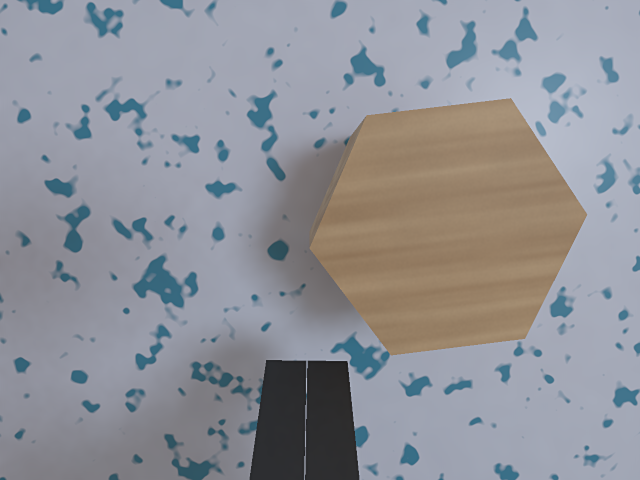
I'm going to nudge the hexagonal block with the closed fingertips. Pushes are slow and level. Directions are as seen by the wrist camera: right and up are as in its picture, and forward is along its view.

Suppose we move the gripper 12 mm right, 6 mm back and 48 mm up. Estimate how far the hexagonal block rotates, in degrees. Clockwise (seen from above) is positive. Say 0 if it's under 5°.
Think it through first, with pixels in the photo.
The push goes from (306, 386) to (356, 194).
In the photo, it goes mostly up.
The center of mass is at (425, 224). Projected to the push's height, it's at (443, 229).
The push's line passes left of the center of mass.
Pushing up, left of the center of mass, turns it clockwise.
Answer: 37
